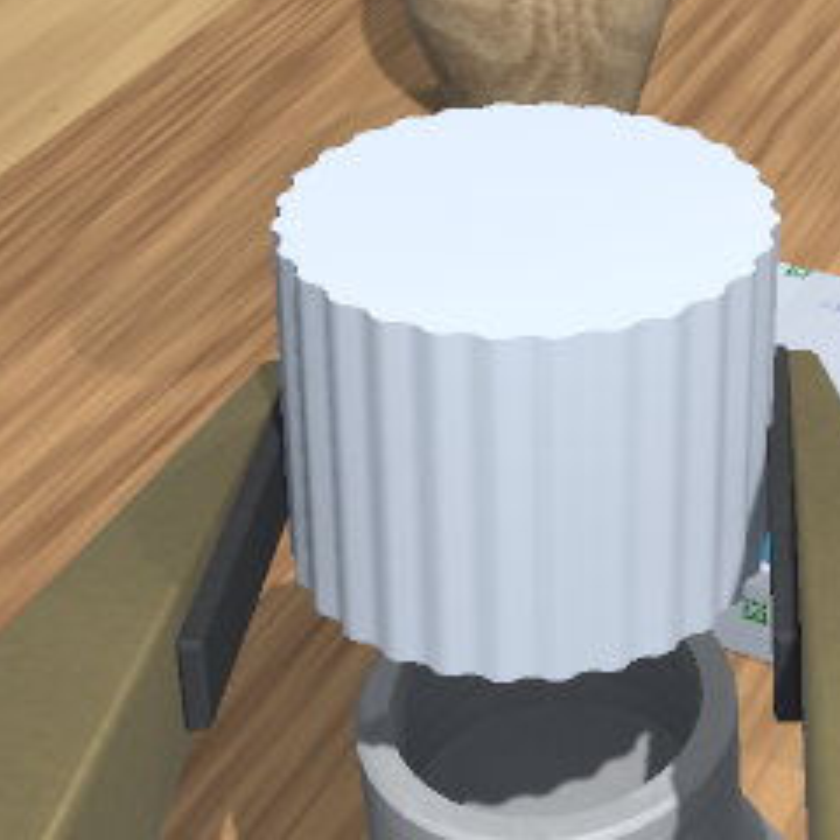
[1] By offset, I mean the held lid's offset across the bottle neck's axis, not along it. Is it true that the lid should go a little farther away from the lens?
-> Yes

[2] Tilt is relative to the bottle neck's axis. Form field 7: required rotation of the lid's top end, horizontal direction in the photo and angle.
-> Left, 4°

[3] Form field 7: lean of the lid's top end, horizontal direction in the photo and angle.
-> Right, 4°

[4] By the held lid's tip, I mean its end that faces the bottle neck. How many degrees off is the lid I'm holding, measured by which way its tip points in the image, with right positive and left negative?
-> -4°

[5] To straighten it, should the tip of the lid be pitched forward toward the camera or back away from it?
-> The tip should be pitched back away from the camera.
